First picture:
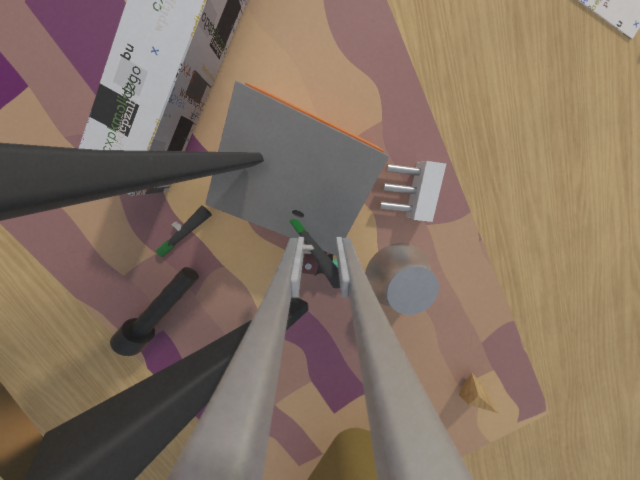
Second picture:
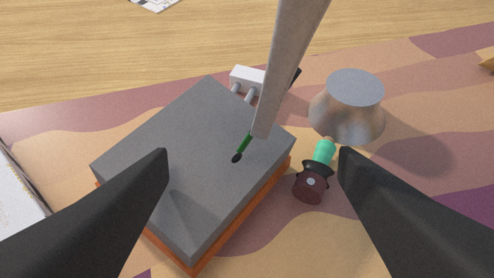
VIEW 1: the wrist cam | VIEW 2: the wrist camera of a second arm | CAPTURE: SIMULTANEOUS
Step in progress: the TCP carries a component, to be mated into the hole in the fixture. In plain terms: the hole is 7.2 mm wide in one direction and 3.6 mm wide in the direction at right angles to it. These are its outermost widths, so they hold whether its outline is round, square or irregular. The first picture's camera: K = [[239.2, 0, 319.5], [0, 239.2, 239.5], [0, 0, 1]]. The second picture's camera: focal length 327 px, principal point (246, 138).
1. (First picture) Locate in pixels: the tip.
(294, 221)
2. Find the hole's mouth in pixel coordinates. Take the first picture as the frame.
(298, 213)
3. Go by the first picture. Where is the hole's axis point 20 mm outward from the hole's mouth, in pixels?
(294, 227)
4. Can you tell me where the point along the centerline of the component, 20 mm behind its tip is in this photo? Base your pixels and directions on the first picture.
(312, 245)
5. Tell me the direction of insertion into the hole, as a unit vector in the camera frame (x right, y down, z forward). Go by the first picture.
[0.00, -0.43, 0.90]
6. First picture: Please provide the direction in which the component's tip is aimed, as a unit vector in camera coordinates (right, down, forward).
[-0.48, -0.60, 0.64]
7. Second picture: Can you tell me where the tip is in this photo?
(240, 150)
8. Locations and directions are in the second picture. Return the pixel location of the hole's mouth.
(236, 157)
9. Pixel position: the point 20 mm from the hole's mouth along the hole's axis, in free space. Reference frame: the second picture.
(242, 135)
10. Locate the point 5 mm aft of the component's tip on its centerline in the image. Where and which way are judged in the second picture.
(245, 142)
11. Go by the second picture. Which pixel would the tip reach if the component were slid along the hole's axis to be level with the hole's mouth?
(237, 160)
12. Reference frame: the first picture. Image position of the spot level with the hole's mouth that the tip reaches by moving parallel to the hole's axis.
(296, 215)
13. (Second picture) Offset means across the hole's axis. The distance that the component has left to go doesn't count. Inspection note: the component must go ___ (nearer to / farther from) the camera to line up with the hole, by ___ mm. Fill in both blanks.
Farther from, 1.2 mm
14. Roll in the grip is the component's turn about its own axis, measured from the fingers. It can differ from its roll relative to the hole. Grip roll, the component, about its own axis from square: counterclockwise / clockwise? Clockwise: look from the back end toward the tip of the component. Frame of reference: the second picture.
Clockwise
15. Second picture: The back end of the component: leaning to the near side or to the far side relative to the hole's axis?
Far side
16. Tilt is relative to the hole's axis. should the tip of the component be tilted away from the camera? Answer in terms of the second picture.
yes
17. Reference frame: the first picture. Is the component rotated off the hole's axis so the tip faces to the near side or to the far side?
Near side
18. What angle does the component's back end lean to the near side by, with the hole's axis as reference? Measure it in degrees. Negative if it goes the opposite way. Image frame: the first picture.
-9
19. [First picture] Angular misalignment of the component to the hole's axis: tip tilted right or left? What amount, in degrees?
32° left
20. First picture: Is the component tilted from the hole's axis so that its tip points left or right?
Left
